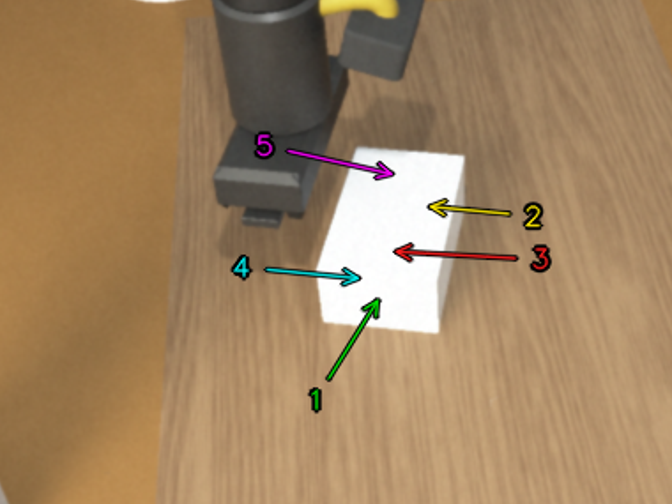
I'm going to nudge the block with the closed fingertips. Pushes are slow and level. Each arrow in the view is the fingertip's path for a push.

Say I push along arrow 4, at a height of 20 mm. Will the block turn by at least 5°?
Yes.
